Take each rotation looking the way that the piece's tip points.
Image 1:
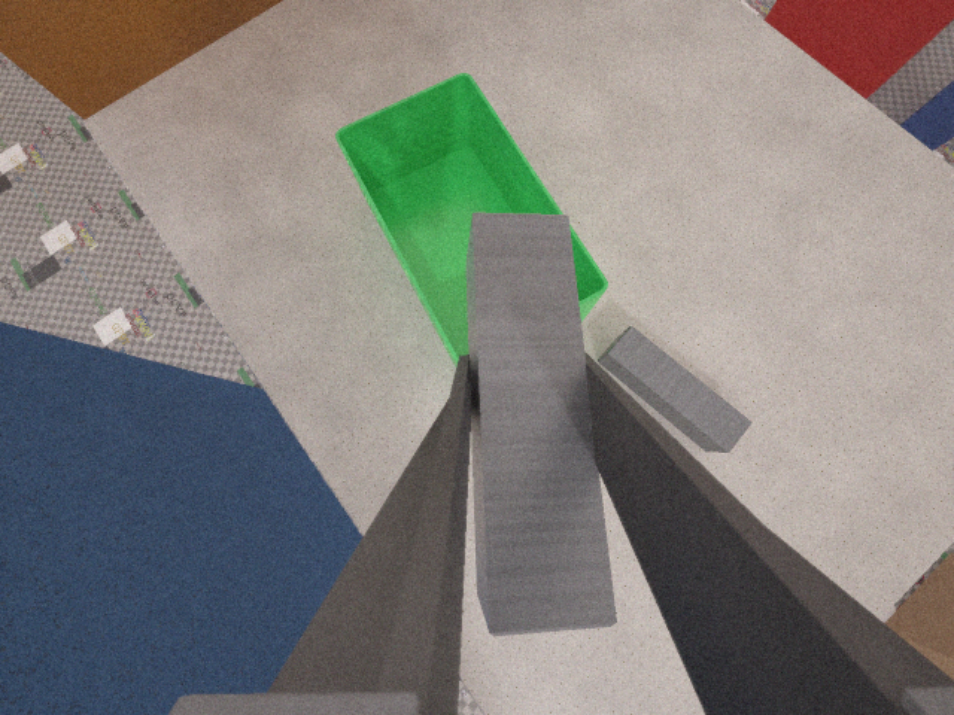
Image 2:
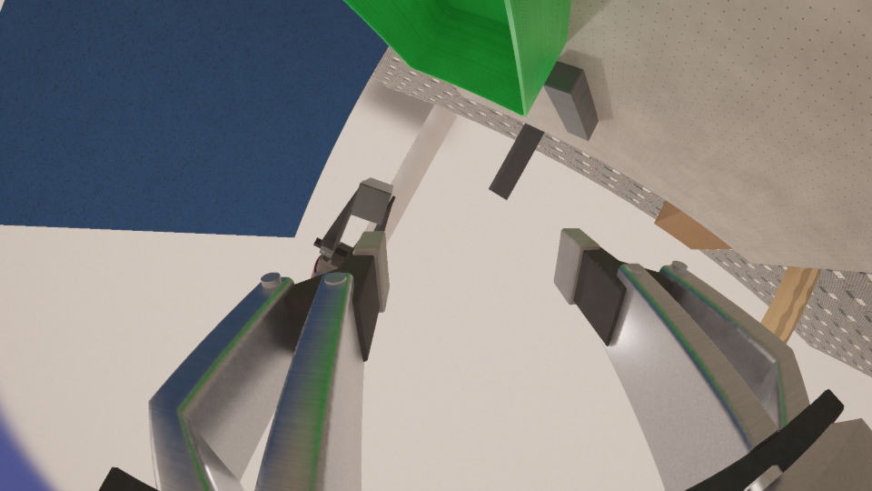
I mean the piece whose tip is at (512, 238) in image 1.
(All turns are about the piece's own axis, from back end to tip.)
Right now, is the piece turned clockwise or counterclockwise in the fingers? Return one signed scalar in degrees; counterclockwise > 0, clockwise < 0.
-7
